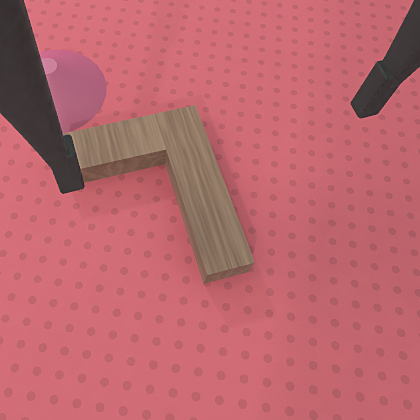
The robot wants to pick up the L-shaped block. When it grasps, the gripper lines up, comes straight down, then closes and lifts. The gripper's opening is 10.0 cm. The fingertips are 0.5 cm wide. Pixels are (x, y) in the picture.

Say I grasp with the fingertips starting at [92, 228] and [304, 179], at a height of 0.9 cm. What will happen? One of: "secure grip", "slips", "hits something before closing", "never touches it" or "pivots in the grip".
secure grip
